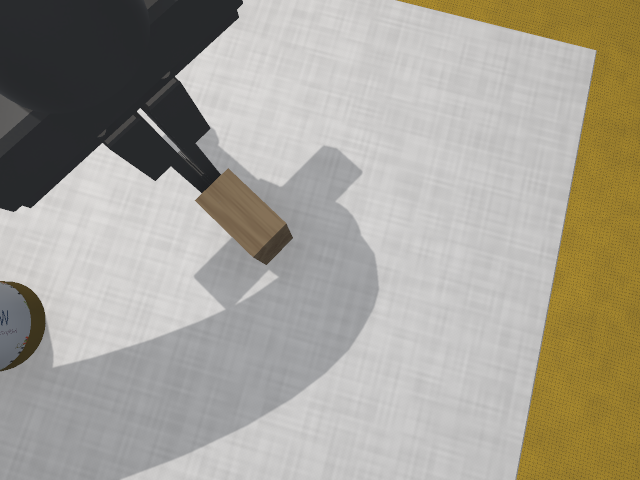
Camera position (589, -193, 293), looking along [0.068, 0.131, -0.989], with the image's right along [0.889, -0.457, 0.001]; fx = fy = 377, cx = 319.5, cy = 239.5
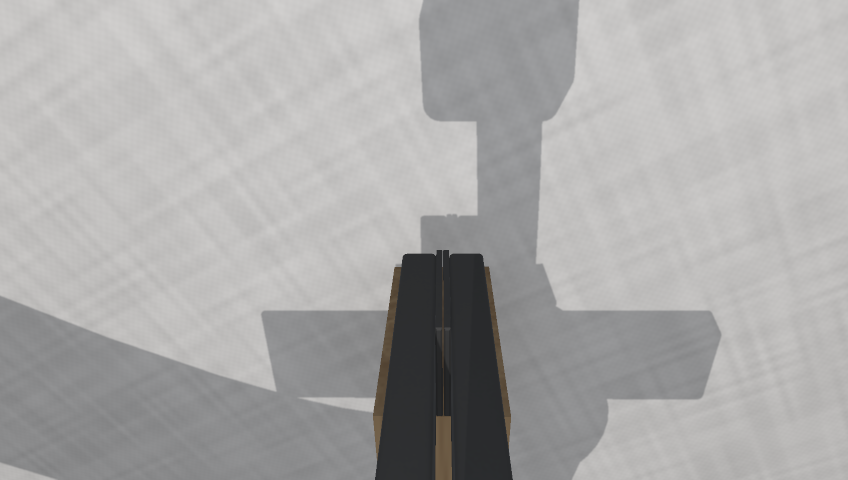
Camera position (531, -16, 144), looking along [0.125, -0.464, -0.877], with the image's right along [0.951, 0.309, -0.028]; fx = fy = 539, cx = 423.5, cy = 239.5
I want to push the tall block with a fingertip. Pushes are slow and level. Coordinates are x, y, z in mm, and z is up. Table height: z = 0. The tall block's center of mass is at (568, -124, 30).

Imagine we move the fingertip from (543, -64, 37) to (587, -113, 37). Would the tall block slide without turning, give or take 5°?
No
